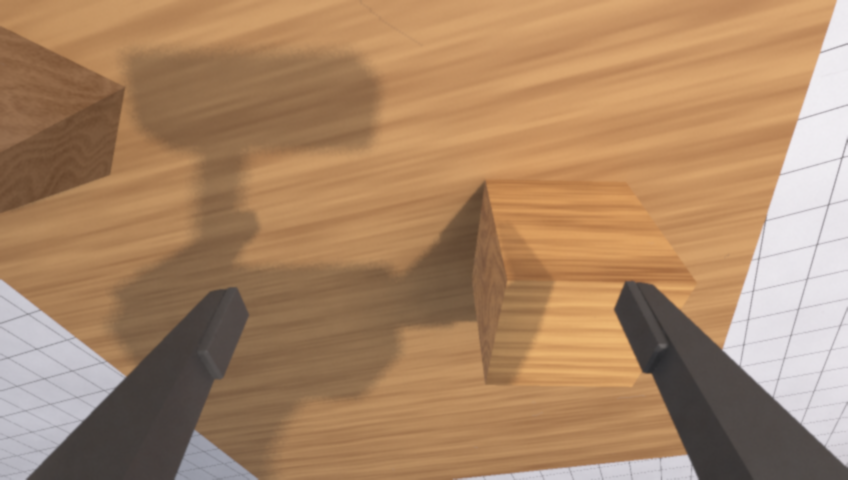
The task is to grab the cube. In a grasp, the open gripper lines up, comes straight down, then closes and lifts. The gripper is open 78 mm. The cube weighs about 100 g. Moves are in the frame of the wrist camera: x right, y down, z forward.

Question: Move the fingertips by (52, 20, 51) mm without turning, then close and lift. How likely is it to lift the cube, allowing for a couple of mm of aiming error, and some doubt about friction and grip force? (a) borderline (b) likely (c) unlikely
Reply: a
